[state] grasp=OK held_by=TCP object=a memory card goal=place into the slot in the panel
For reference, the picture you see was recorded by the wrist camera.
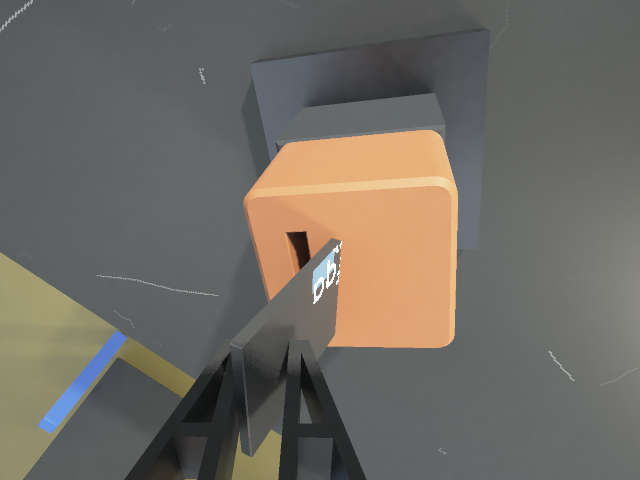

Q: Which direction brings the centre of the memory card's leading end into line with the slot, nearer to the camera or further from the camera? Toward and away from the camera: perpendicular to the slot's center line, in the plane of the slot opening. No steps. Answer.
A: Further
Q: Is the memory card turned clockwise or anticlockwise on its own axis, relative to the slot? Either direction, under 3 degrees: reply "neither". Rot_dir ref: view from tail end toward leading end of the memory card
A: Clockwise
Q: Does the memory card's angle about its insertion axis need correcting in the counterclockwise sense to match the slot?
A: Yes.
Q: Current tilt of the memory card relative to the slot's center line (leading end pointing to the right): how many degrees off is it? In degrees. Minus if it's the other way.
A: +17
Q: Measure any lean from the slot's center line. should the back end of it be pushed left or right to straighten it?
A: right
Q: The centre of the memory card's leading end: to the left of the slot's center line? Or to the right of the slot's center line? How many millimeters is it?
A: Right, 5.7 mm
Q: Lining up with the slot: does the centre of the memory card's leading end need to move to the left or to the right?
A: Left
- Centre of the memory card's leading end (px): (333, 289)
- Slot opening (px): (306, 286)
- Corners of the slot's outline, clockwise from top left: (285, 233), (305, 232), (323, 332), (306, 332)
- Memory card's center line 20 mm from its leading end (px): (283, 352)
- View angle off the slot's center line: 39 degrees
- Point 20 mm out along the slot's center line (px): (283, 357)
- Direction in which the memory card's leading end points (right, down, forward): [0.45, -0.44, 0.78]
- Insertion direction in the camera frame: [0.16, -0.51, 0.84]
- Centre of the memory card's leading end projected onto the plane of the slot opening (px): (334, 287)
